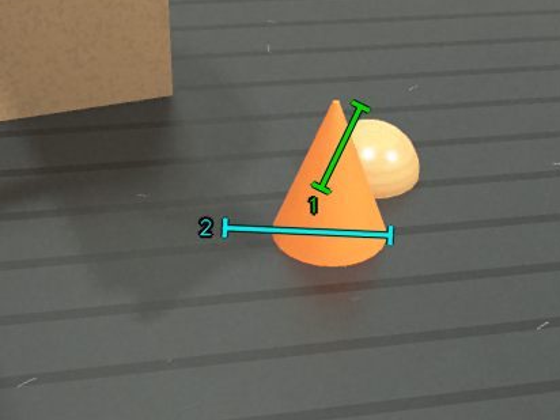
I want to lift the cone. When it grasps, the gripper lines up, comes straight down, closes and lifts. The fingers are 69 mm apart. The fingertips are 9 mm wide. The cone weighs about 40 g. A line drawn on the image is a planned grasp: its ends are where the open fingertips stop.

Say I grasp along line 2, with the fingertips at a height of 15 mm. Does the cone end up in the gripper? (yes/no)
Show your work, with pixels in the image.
Open fingertips: (225, 227) and (390, 235)
Way in: clear.
The fingers overlap it by 8 mm from their tips.
They only catch its edge, so the first finger pushes it aside.
Answer: no
